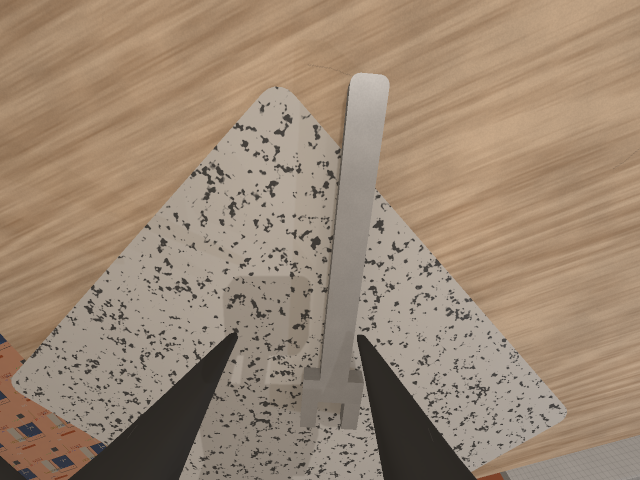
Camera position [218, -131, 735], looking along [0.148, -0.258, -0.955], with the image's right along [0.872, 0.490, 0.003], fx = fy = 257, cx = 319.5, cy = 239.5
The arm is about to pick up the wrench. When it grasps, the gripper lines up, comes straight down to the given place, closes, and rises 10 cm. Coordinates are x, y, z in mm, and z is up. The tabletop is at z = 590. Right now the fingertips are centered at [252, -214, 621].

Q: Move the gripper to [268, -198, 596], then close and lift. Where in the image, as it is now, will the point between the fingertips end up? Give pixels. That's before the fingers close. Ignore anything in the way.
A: [336, 302]

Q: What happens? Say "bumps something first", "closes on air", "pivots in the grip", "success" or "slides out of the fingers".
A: success

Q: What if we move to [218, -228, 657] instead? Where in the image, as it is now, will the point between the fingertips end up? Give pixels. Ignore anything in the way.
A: [196, 387]

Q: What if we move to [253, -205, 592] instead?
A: [309, 296]

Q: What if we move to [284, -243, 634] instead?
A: [324, 418]
